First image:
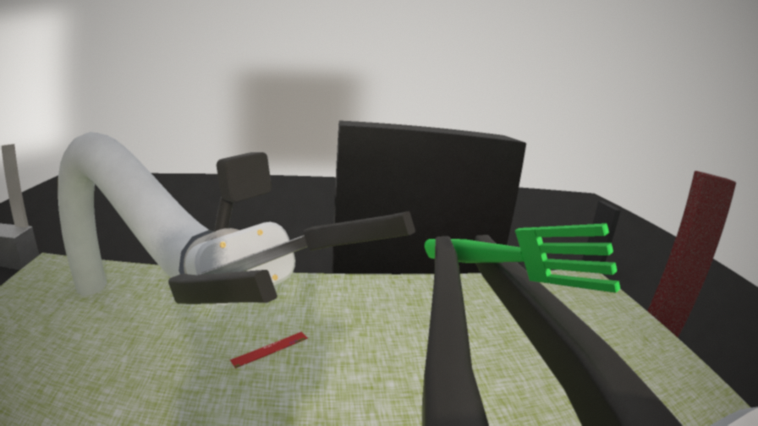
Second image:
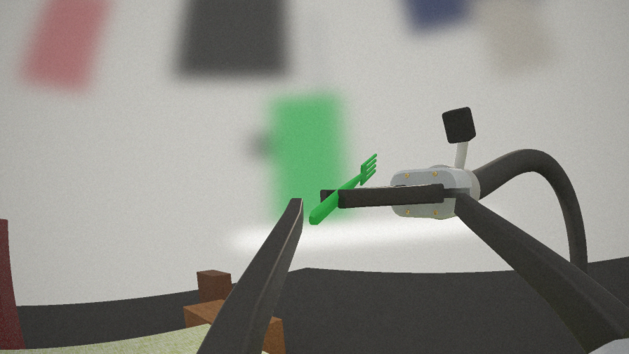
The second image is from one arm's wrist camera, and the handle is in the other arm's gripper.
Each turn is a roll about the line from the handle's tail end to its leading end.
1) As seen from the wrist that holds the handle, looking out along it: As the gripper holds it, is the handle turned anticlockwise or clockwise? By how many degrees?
anticlockwise, 20°
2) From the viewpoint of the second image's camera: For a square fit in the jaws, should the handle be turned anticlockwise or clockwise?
anticlockwise
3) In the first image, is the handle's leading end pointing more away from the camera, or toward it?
away
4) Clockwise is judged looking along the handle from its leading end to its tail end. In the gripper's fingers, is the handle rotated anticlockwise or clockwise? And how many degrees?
clockwise, 20°
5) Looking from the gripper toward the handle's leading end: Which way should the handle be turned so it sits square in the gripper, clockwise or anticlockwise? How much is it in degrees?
clockwise, 20°
